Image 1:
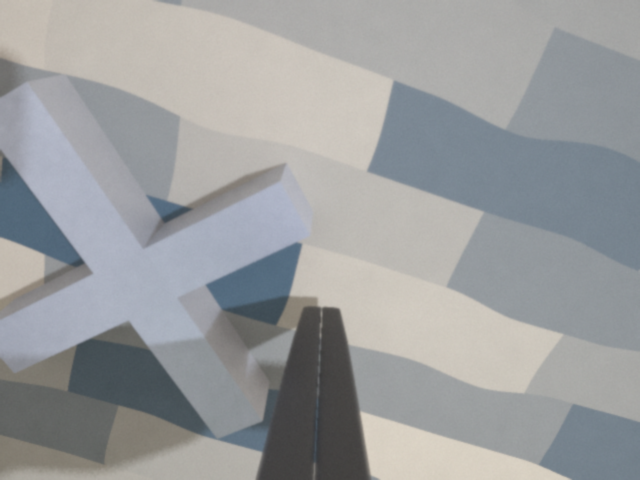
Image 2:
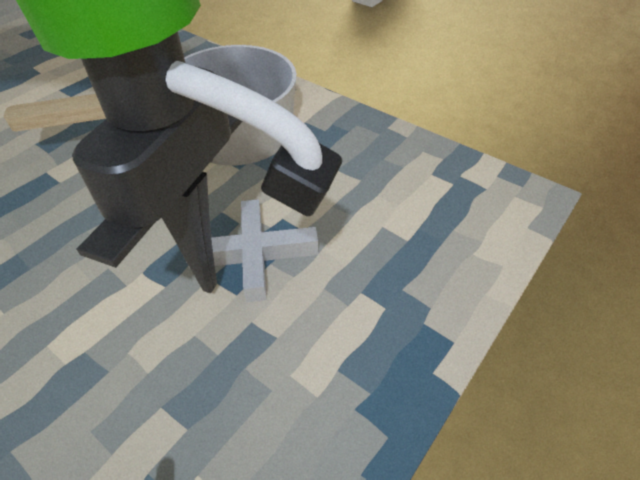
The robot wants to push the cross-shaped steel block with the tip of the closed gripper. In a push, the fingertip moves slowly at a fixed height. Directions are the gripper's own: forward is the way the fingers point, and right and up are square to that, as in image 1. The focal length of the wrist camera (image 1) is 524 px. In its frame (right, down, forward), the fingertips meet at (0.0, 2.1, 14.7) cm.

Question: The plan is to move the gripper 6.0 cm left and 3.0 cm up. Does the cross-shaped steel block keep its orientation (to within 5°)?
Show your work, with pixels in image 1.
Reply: The push goes from (321, 315) to (96, 203).
In image 1, it goes mostly left.
The center of mass is at (147, 270).
The push's line passes above the center of mass.
Pushing left, above the center of mass, turns it counterclockwise.
Answer: No.

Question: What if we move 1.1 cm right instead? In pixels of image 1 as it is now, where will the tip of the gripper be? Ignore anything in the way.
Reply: (359, 317)

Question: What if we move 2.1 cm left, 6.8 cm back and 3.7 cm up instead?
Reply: (164, 331)
